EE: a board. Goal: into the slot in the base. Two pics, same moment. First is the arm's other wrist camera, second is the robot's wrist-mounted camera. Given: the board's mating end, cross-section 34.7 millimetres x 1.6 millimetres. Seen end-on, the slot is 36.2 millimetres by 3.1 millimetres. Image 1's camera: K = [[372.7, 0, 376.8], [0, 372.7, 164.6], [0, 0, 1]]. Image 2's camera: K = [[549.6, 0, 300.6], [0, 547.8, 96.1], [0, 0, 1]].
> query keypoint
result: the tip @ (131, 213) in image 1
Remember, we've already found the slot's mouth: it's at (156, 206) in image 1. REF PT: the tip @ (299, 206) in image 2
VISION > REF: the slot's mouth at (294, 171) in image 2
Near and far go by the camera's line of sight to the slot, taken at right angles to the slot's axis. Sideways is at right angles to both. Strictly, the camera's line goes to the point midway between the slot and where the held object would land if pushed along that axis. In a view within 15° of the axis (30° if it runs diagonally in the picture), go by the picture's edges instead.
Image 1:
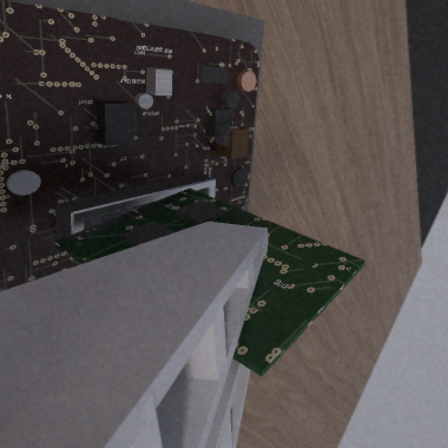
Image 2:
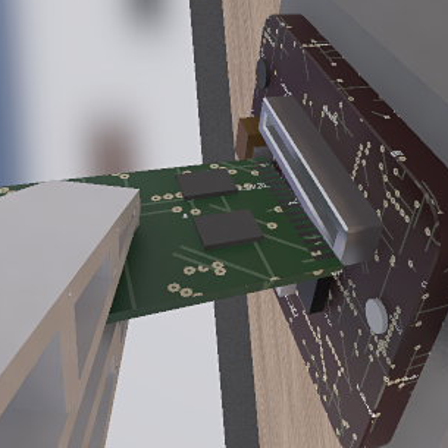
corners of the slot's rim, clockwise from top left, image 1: (85, 220), (209, 188), (208, 196), (85, 232)
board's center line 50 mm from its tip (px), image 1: (279, 286)
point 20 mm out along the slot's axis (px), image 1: (205, 229)
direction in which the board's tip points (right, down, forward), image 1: [-0.88, -0.26, 0.38]
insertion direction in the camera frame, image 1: [-0.88, -0.26, 0.38]
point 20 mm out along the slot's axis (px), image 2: (191, 184)
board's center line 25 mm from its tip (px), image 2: (159, 228)
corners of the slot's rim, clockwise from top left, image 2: (265, 114), (336, 231), (332, 244), (263, 126)
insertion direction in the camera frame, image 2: [0.91, -0.06, 0.40]
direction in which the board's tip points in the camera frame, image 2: [0.91, -0.06, 0.40]
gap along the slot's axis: 2 mm
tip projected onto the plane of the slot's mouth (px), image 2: (310, 205)
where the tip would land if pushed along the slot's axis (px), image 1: (126, 210)

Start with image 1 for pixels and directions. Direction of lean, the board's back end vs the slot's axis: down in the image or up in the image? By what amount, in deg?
0°

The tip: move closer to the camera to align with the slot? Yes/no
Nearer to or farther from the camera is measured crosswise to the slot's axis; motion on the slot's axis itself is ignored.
no

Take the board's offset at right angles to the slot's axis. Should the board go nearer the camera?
No

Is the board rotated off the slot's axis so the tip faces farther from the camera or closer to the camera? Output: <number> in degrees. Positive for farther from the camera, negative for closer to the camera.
0

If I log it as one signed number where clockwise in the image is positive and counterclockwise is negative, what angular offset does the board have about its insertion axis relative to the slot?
-8°

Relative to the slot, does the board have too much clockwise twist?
No.

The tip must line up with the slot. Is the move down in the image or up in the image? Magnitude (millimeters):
up, 4 mm

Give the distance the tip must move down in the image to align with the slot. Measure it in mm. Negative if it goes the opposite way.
-4

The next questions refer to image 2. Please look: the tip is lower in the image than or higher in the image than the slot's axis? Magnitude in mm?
lower, 7 mm
